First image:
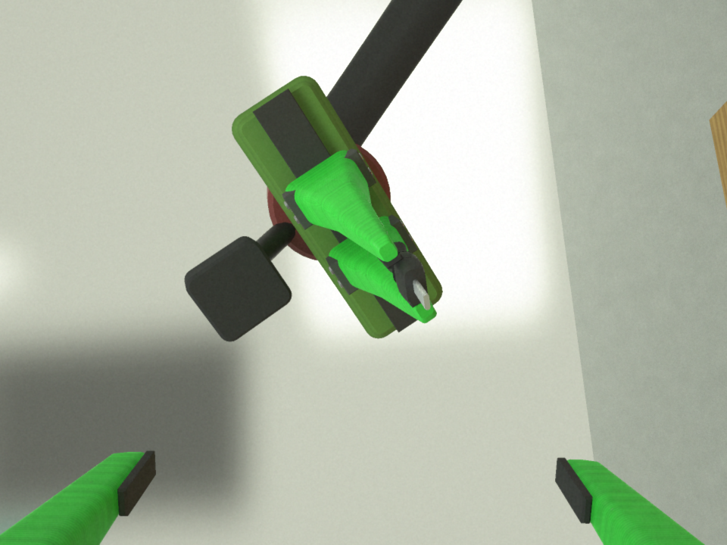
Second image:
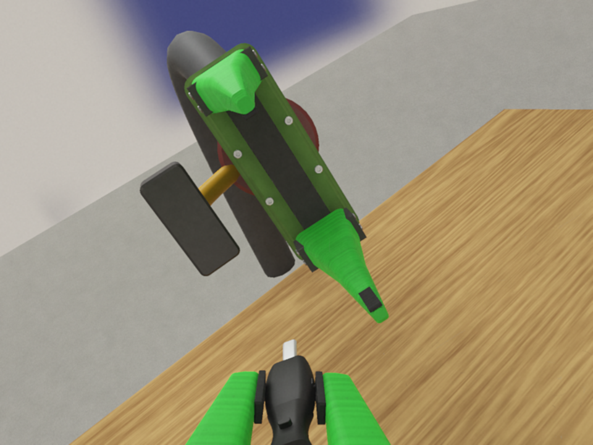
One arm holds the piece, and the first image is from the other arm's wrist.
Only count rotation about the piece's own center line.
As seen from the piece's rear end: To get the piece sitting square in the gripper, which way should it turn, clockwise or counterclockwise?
clockwise
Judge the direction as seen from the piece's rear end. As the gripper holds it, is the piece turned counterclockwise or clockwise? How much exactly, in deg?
23° counterclockwise
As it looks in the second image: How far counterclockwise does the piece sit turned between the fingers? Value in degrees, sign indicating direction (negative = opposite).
23
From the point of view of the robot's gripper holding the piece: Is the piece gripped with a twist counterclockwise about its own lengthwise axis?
yes
